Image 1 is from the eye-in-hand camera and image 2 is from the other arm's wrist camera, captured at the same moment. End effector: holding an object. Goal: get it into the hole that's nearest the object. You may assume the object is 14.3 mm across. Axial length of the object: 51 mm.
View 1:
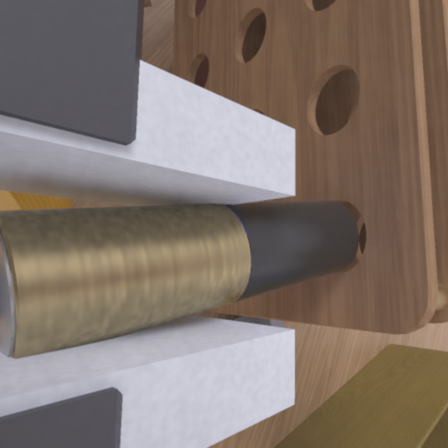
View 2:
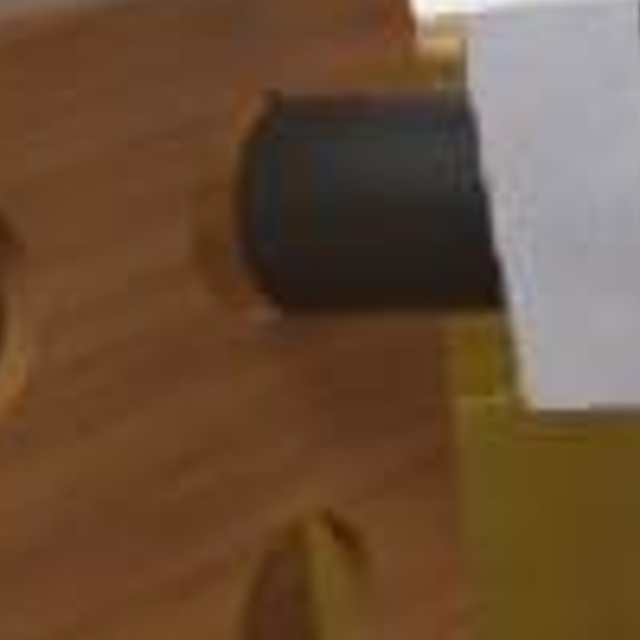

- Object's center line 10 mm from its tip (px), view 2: [426, 202]
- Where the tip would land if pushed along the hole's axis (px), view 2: [264, 205]
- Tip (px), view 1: [329, 236]
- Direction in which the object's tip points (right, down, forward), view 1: [0.63, -0.07, 0.77]
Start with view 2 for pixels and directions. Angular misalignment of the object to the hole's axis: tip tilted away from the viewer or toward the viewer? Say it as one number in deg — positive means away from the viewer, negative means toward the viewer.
-7
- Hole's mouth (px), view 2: [265, 206]
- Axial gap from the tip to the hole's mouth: 2 mm
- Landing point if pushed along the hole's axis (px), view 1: [336, 236]
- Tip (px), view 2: [291, 207]
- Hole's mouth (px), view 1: [336, 236]
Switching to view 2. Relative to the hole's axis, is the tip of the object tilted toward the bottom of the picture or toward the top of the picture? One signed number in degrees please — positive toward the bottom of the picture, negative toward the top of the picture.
6
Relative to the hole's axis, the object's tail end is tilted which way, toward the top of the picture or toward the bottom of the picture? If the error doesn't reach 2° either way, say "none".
Up
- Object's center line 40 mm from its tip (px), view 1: [111, 271]
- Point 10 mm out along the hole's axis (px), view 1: [300, 234]
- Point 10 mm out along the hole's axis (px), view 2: [387, 217]
